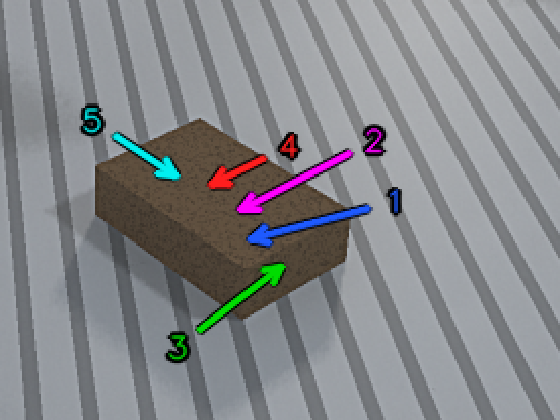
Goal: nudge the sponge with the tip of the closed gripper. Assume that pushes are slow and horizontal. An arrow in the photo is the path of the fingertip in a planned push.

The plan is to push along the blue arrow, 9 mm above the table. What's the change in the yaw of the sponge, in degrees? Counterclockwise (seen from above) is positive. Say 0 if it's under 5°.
-26
